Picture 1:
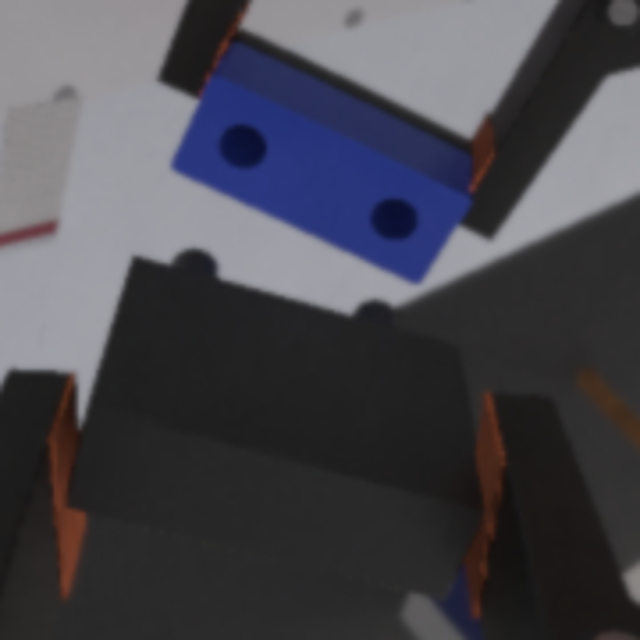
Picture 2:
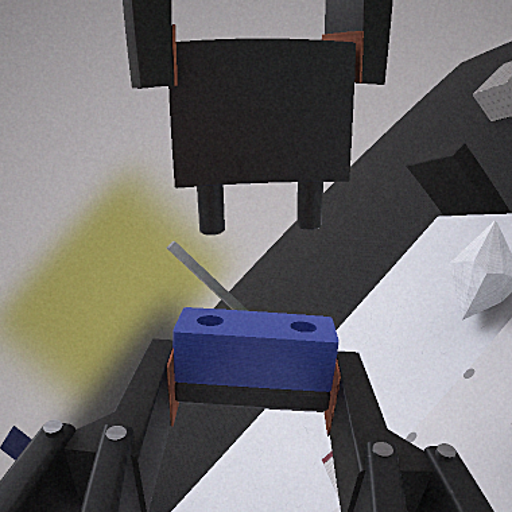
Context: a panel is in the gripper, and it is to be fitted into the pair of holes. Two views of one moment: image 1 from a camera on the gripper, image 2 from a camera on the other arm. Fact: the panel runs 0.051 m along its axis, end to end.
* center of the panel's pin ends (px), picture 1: (285, 293)
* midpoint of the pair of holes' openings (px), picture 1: (319, 183)
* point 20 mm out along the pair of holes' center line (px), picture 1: (301, 244)
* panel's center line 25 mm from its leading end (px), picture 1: (281, 383)
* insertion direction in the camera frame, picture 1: [0.10, -0.61, 0.79]
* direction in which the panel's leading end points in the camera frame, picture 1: [-0.03, -0.54, 0.84]
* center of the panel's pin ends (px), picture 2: (261, 228)
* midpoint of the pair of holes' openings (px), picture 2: (256, 323)
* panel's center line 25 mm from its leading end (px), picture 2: (260, 139)
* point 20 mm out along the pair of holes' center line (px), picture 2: (261, 255)
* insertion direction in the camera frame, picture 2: [-0.09, 0.88, 0.47]
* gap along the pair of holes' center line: 26.6 mm
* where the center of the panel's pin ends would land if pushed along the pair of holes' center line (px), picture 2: (255, 317)
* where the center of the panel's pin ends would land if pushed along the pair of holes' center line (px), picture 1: (310, 207)
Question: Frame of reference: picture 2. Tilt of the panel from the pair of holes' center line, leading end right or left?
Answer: right
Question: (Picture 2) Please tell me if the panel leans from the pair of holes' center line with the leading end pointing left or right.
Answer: right
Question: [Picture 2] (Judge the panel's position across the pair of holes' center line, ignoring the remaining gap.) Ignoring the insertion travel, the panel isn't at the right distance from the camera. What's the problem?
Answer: It's too far from the camera.
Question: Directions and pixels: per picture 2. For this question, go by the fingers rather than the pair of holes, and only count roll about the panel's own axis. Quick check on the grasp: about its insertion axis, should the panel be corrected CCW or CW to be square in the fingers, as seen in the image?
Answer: CCW
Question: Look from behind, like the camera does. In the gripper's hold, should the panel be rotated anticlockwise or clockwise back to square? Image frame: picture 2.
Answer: It should be rotated anticlockwise by 14.1 degrees.
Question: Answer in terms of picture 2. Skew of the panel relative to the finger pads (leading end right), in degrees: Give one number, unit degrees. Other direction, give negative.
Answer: 0.0
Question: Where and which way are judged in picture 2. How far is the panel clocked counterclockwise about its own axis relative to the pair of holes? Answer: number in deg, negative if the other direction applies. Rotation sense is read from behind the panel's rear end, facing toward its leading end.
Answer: 7.8
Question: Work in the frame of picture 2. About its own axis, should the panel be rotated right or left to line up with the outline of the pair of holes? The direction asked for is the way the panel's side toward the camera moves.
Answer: left
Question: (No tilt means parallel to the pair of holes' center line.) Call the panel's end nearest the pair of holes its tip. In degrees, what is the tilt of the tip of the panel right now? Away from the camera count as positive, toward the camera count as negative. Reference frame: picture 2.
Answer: +7.6°
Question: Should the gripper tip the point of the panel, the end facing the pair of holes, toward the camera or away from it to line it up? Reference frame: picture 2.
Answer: Toward the camera
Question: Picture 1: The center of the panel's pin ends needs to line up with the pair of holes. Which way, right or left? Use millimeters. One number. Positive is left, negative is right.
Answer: -0.2
